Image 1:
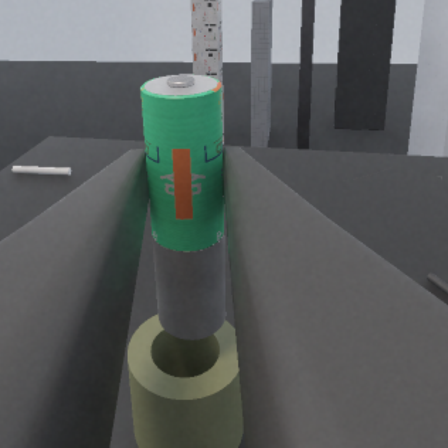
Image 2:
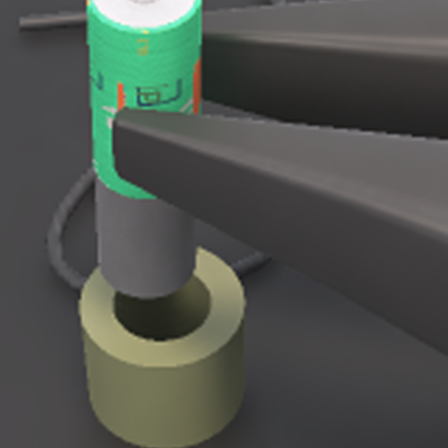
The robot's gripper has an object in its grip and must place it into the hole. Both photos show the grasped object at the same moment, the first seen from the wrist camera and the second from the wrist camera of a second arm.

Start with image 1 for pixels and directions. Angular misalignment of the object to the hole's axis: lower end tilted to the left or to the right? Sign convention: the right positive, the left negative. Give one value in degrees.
0
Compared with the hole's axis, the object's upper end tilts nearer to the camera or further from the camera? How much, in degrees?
nearer, 2°
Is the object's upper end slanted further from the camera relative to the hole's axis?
no
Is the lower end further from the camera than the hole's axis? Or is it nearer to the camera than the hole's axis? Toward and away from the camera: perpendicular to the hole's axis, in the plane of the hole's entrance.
further
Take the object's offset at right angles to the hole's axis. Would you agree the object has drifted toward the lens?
No
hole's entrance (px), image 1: [185, 348]
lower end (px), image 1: [192, 314]
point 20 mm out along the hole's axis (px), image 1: [182, 286]
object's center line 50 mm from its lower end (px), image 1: [183, 145]
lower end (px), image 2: [147, 261]
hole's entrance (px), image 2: [162, 303]
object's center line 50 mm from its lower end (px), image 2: [145, 62]
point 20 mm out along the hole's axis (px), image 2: [158, 231]
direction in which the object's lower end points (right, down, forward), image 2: [-0.01, 0.60, 0.80]
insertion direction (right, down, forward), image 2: [0.02, 0.61, 0.79]
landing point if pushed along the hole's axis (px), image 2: [149, 292]
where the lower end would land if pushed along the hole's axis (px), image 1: [193, 339]
